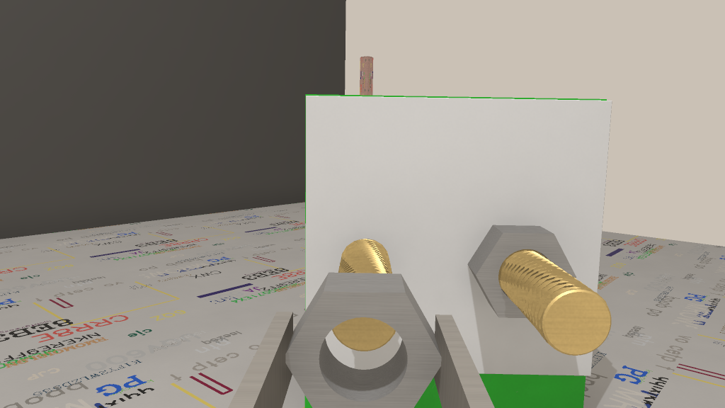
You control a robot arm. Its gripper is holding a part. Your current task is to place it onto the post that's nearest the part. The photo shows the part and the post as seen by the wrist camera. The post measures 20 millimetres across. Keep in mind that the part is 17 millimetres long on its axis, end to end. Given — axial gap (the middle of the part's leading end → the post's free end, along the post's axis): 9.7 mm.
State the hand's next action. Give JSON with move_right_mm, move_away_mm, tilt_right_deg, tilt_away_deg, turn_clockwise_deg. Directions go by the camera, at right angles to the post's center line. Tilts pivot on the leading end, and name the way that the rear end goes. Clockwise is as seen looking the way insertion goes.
{"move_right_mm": 0.0, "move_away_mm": -0.1, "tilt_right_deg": 0, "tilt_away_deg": 0, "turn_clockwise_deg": 0}
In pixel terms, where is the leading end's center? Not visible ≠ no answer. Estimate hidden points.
[363, 332]
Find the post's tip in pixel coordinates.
[364, 319]
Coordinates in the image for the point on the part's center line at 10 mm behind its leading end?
[363, 347]
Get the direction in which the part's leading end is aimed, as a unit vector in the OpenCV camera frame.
[0.01, -0.13, 0.99]
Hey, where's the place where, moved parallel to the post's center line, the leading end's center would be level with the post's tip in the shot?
[364, 319]
